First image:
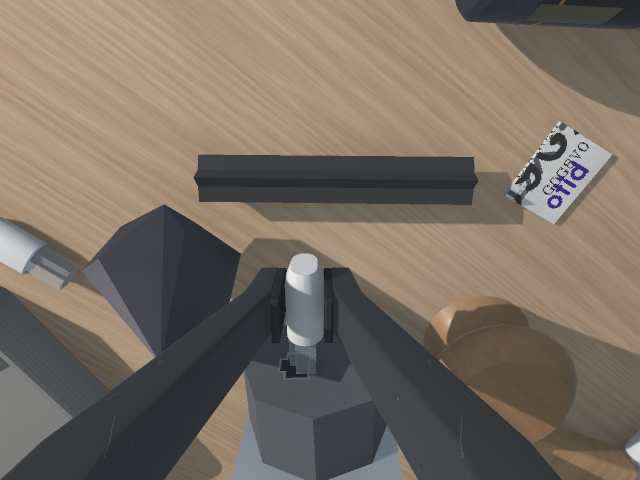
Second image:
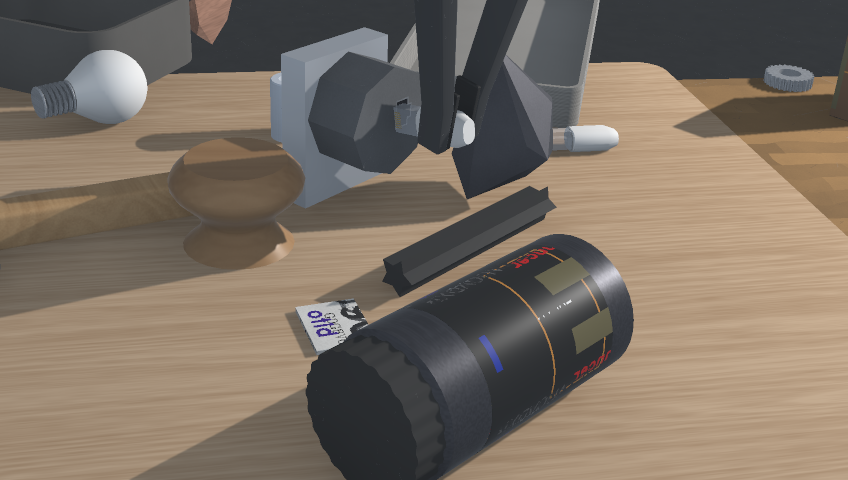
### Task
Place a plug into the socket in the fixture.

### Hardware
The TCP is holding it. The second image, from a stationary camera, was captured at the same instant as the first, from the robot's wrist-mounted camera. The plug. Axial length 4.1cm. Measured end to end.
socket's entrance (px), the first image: (297, 365)
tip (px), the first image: (306, 360)
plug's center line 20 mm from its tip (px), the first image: (305, 317)
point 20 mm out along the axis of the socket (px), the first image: (294, 316)
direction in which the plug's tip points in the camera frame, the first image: [0.00, 0.84, 0.53]
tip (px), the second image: (399, 117)
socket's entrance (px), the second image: (401, 112)
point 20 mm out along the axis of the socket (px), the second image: (436, 125)
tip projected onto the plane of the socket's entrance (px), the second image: (397, 116)
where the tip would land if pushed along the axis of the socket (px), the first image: (306, 363)

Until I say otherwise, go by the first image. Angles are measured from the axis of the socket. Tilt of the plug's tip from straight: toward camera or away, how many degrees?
Away, 9°

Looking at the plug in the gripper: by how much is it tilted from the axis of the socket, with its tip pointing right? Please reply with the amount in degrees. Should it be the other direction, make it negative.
-1

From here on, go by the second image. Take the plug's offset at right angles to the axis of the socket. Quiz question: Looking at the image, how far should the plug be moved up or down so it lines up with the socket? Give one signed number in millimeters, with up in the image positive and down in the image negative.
+2.3 mm

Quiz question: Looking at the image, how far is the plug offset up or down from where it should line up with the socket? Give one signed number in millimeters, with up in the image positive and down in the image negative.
-2.3 mm
